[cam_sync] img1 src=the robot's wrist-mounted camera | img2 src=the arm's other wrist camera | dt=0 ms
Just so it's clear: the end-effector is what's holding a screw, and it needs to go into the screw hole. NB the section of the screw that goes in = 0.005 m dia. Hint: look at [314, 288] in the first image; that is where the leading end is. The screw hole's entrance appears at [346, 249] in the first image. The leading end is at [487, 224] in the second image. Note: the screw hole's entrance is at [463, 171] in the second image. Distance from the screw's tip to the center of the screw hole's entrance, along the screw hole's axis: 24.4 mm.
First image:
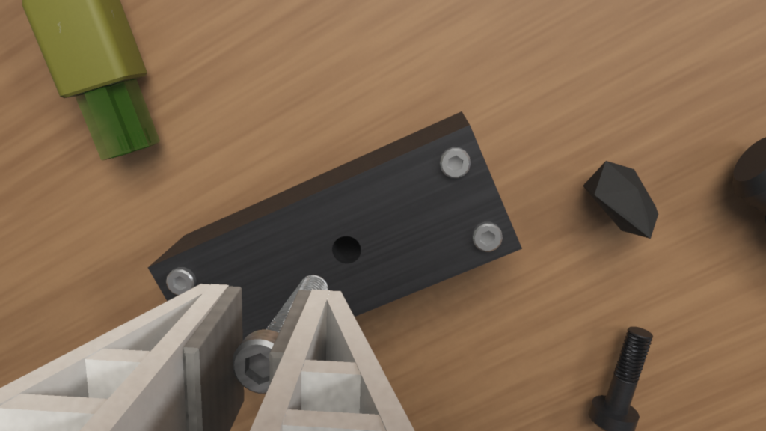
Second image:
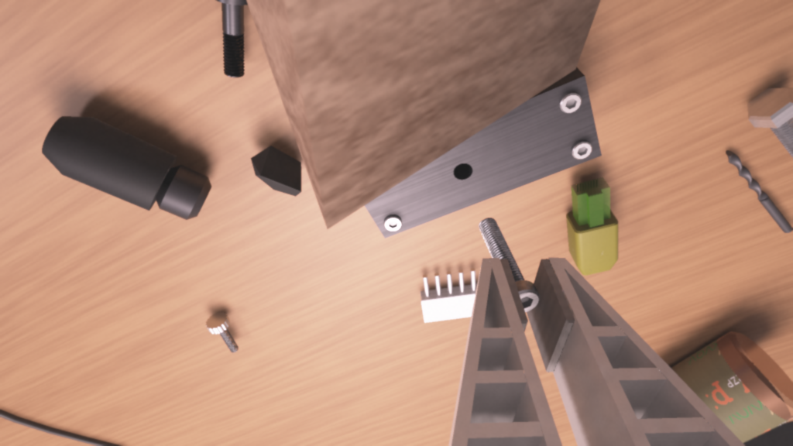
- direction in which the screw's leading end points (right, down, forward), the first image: [0.14, -0.25, 0.96]
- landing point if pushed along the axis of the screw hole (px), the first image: [332, 242]
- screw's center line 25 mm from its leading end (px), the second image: [518, 292]
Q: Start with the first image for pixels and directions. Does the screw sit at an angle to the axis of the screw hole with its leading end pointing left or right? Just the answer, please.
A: right
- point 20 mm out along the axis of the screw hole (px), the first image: [335, 286]
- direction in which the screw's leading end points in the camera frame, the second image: [-0.15, -0.62, 0.77]
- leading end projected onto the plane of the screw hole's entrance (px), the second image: [471, 175]
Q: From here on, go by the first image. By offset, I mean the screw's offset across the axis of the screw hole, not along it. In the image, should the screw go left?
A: No
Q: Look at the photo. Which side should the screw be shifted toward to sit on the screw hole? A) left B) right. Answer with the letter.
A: B
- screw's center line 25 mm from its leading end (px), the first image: [267, 356]
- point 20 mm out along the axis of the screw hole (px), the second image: [474, 210]
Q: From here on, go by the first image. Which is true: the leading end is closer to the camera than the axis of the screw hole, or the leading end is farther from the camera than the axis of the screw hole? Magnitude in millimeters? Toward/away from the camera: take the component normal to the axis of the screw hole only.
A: closer, 0.4 mm
